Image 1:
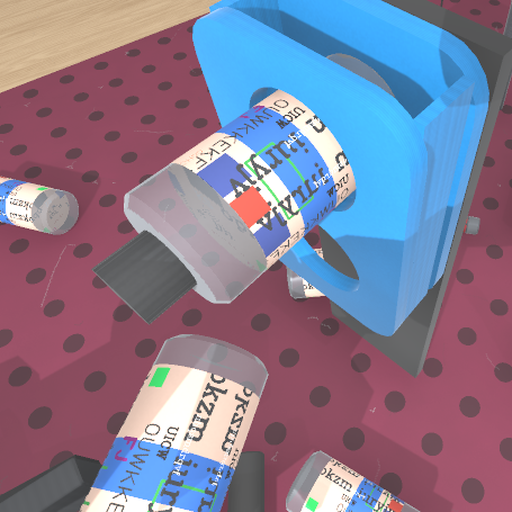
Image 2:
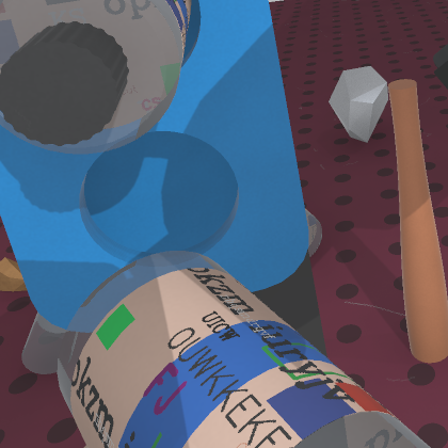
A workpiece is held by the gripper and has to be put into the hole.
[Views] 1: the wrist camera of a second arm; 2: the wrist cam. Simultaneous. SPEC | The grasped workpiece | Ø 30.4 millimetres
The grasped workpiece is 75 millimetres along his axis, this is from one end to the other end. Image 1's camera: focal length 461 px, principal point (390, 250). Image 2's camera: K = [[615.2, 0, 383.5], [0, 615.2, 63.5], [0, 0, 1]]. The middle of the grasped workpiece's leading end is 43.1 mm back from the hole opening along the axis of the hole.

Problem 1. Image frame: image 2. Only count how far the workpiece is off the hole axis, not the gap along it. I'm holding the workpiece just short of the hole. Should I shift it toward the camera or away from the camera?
I should shift it toward the camera.
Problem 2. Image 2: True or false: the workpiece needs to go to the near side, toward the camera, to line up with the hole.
True
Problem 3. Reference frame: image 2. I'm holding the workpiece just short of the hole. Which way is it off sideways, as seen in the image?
Right.
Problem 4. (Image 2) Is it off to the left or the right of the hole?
right
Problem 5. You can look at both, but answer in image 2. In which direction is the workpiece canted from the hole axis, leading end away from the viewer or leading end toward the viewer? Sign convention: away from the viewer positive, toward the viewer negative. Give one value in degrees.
10
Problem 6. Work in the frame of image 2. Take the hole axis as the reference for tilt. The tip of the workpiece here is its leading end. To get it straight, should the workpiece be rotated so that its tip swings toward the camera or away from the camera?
Toward the camera
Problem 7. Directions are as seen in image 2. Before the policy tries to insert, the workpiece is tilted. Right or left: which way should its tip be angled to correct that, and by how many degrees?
Right, 25 degrees
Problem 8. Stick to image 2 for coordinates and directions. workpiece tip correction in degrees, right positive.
25
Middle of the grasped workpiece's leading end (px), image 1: (219, 354)
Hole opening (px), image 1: (318, 252)
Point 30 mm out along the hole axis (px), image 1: (250, 317)
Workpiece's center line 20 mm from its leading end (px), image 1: (190, 424)
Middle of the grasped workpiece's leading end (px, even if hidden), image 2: (150, 331)
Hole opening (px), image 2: (161, 201)
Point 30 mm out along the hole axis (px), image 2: (149, 277)
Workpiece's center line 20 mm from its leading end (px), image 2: (201, 395)
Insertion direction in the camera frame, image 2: [-0.26, -0.28, 0.92]
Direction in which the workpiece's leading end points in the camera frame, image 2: [-0.66, -0.16, 0.74]
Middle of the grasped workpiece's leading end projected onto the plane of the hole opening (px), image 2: (167, 207)
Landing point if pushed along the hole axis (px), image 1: (320, 257)
